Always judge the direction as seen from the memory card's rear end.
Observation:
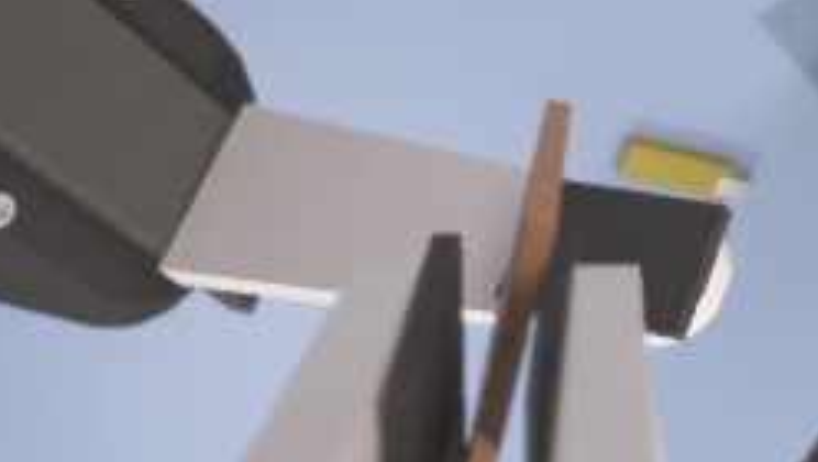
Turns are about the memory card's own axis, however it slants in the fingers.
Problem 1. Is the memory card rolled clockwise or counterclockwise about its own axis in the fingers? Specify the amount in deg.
Clockwise, 14°
